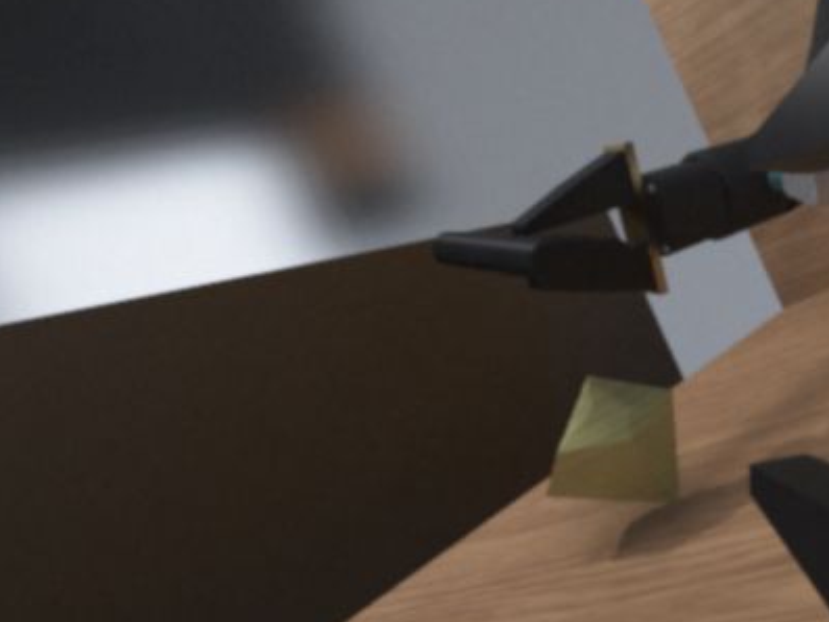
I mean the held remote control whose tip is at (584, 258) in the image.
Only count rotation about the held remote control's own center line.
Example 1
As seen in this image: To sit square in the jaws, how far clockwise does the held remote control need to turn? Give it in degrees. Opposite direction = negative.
-16
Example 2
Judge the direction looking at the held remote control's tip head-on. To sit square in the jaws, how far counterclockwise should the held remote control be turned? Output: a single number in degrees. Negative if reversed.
16
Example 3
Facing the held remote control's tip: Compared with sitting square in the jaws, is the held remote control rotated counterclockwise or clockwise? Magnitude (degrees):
clockwise, 16 deg
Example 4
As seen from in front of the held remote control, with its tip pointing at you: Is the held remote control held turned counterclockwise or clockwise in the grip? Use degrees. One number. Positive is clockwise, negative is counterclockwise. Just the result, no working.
16
